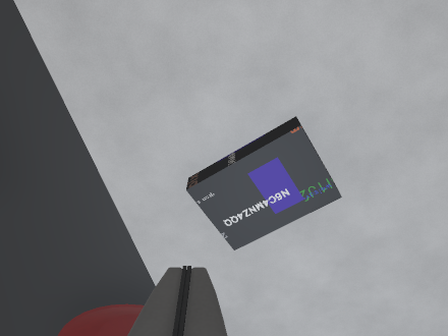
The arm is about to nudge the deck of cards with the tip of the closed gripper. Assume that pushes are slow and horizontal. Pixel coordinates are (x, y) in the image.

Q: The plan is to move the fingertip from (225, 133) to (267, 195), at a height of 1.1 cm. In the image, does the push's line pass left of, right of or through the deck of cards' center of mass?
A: Through it

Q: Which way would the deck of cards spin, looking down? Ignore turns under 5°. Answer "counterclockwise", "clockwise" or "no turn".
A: no turn
